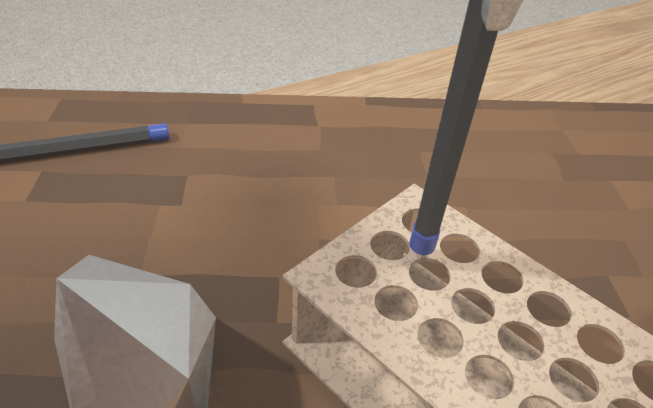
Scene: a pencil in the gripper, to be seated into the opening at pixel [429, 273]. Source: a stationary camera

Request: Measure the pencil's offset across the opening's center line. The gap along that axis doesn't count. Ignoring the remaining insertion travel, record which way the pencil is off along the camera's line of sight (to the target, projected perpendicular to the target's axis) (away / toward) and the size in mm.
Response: Away, 6 mm

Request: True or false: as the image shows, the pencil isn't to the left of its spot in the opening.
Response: False

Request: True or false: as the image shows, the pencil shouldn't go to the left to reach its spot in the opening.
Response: True

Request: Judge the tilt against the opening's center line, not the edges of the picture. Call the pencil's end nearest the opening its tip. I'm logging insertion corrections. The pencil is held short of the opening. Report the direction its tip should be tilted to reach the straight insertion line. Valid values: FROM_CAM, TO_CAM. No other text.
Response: TO_CAM
